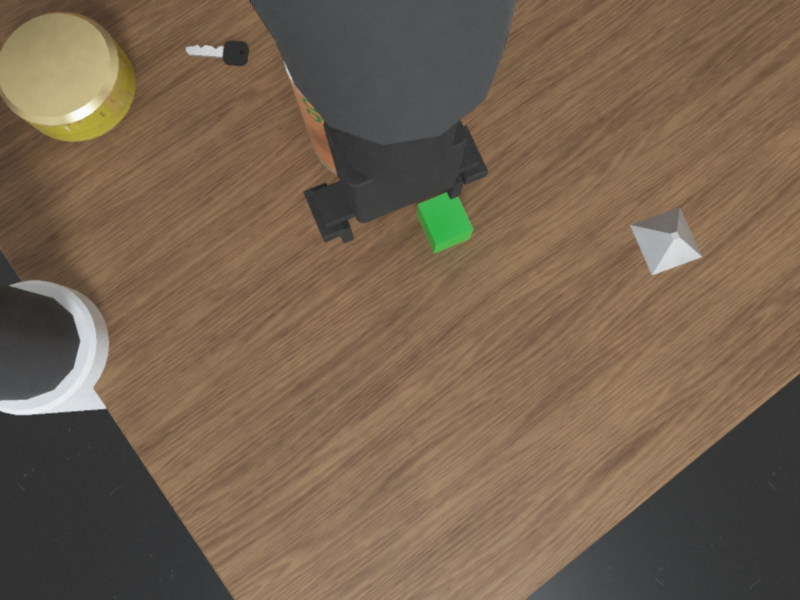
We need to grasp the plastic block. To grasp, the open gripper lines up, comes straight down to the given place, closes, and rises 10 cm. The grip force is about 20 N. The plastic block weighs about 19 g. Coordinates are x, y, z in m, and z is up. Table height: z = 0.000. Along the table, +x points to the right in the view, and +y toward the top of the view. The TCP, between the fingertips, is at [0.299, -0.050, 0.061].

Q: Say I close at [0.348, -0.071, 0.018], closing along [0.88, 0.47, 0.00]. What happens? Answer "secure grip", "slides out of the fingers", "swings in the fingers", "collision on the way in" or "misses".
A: misses
